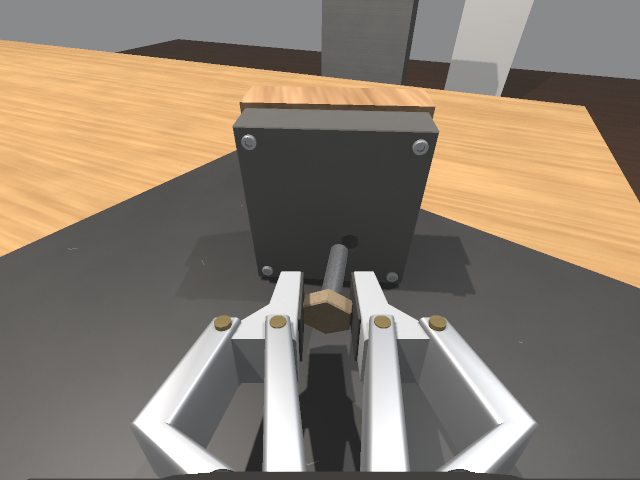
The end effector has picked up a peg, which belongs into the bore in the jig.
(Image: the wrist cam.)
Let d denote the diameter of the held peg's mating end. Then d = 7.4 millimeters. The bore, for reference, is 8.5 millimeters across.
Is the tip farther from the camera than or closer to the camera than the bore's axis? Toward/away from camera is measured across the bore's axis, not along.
Closer

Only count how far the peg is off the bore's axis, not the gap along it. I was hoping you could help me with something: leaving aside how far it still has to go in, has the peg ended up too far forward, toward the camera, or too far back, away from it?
forward

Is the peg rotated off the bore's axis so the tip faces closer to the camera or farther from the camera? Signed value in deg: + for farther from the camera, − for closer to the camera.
0

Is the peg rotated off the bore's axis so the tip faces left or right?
Right
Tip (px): (339, 250)
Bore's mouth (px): (349, 243)
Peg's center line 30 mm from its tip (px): (328, 306)
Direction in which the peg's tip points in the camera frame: [0.18, -0.64, 0.75]
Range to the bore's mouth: 14.6 cm
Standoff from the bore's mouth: 9.2 mm
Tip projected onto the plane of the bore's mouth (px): (339, 237)
